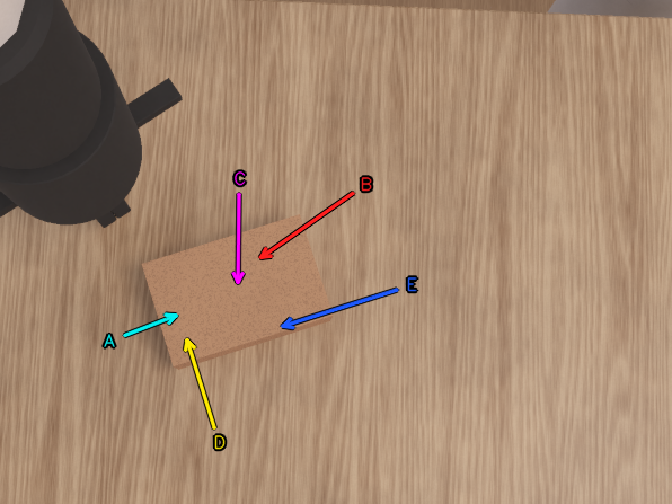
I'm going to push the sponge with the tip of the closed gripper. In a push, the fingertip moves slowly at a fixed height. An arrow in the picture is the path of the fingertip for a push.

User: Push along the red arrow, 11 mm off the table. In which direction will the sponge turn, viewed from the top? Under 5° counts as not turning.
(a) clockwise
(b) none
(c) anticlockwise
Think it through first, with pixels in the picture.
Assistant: The push goes from (352, 193) to (261, 257).
In the picture, it goes mostly left.
The center of mass is at (238, 293).
The push's line passes above the center of mass.
Pushing left, above the center of mass, turns it counterclockwise.
Answer: c
